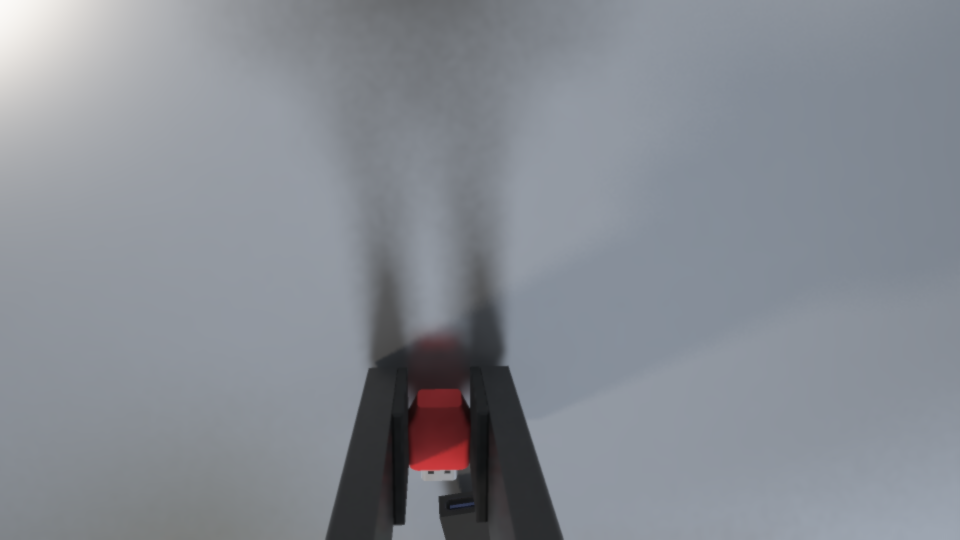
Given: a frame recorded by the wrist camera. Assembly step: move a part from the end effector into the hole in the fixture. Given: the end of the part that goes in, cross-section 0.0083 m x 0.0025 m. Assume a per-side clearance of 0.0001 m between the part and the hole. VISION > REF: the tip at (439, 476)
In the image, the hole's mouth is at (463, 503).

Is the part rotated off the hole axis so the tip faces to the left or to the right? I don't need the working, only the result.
Left
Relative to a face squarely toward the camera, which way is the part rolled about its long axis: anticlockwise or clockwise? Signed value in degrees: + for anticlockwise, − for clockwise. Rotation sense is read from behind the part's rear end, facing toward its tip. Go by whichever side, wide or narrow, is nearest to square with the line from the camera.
+1
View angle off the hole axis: 35°
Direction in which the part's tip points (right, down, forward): [-0.04, 0.80, 0.59]
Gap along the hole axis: 11.1 mm
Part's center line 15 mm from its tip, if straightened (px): (428, 434)
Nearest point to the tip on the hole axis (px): (456, 474)
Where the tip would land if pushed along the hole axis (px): (446, 505)
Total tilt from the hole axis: 9°
